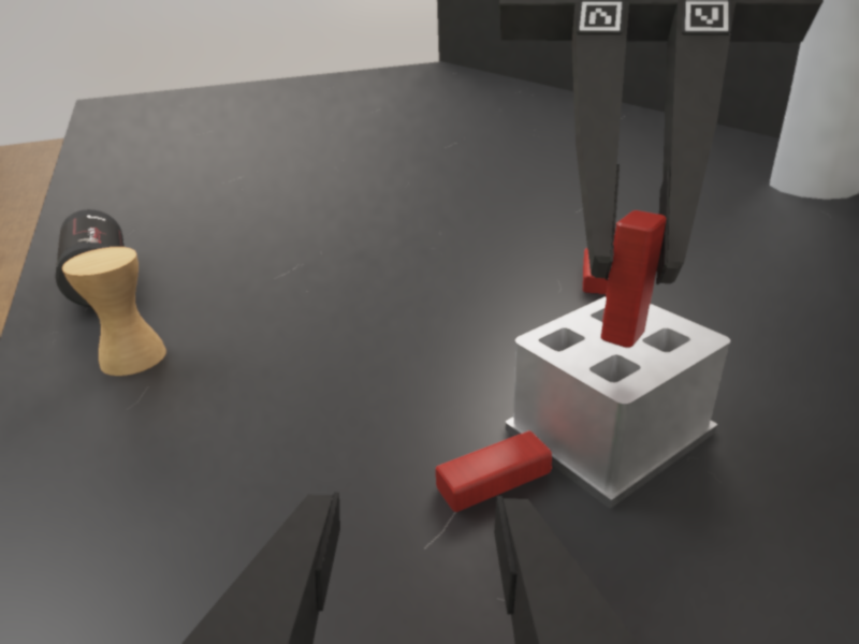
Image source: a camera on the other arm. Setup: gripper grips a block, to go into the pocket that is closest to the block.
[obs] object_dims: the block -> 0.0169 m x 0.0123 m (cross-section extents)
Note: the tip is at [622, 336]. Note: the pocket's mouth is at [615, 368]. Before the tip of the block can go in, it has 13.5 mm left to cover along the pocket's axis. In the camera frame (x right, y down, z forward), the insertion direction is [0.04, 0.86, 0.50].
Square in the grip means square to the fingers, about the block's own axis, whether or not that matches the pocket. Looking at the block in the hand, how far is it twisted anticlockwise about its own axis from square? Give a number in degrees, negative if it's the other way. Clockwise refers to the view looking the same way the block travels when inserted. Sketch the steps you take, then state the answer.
Across its tip, its midline runs from [608, 331] to [636, 340]
Square in the fingers, that would run from [607, 334] to [637, 337]
So it's rolled about 23° clockwise
Final answer: -23
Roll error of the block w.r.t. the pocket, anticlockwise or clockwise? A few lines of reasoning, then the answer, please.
Across its tip, its midline runs from [608, 331] to [636, 340]
Matched to the pocket, that would run from [610, 330] to [634, 342]
So it's rolled about 18° anticlockwise
Final answer: Anticlockwise
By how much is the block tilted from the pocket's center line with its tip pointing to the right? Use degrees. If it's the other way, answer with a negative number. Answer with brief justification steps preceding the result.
Tip at [622, 336]
30 mm back along its center line: [634, 261]
If it were straight, that would be at [632, 261]
The difference has a component of 2.2 px to the right
At about 3.04 px/mm, that's 2.2 / 3.04 = 0.7 mm
Its top leans asin(0.7 / 30) = 1° that way, so its tip points to the left
Final answer: -1
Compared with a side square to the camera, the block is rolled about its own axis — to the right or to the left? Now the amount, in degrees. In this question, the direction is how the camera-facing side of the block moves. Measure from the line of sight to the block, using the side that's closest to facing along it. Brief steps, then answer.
Across its tip, its midline runs from [608, 331] to [636, 340]
Square to the camera, that would run from [607, 333] to [637, 338]
So it's rolled about 16° to the left
Final answer: Left, 16 degrees
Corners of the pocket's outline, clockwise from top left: [585, 369], [616, 352], [644, 367], [613, 384]
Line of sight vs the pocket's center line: 56 degrees
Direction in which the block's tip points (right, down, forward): [0.01, 0.87, 0.49]
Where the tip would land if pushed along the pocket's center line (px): [618, 366]
